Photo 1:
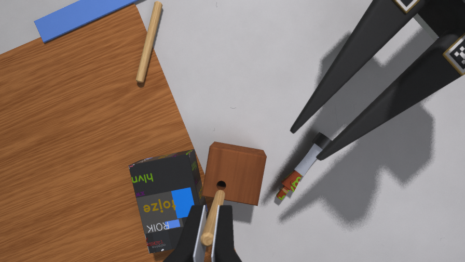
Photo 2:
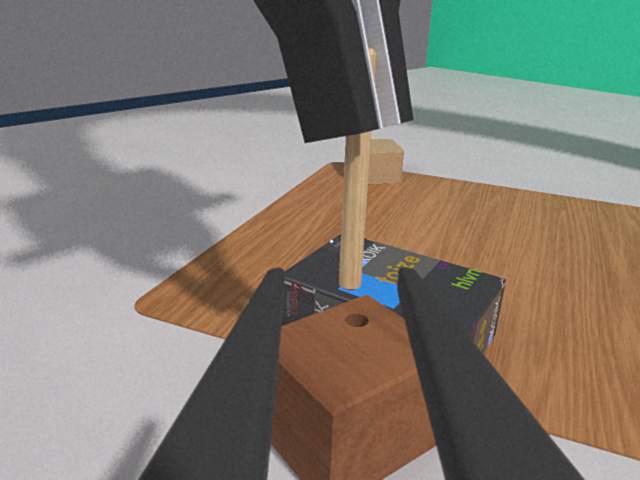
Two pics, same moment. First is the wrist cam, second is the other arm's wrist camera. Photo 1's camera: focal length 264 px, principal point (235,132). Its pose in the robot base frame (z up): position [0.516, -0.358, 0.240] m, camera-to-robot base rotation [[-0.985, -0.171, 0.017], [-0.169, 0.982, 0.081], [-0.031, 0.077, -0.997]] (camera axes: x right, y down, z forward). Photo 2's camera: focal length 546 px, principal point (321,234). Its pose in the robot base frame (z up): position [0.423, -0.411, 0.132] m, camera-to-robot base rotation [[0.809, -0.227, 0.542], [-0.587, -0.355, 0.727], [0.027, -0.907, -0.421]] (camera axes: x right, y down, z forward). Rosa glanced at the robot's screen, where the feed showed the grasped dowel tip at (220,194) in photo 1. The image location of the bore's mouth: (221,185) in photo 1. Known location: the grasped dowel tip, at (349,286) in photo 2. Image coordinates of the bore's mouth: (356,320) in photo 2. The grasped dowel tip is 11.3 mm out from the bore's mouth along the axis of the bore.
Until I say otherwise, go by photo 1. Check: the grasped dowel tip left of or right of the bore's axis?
Right
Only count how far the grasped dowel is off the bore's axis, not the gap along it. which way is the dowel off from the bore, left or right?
right
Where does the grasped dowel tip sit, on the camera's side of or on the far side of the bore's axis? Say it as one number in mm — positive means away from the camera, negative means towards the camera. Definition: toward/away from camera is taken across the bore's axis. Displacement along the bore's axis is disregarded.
+3.4
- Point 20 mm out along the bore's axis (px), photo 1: (219,193)
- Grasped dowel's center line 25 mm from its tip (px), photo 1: (217,205)
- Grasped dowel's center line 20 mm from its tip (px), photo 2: (352,230)
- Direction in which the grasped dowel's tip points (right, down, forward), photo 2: [-0.03, 0.91, 0.42]
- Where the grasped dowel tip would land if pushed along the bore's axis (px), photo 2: (348,316)
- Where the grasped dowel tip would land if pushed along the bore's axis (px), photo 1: (221,189)
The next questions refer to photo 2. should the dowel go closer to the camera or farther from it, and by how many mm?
closer to the camera, 2.1 mm
